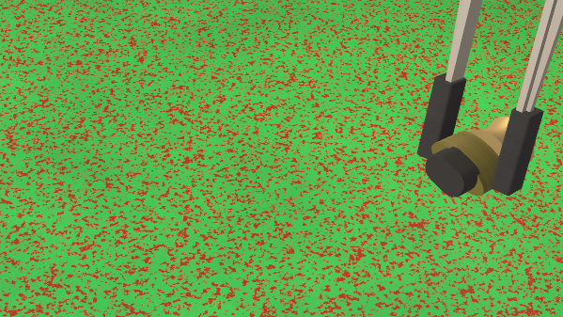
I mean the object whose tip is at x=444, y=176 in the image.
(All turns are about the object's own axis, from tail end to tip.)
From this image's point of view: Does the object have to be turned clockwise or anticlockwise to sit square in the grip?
anticlockwise
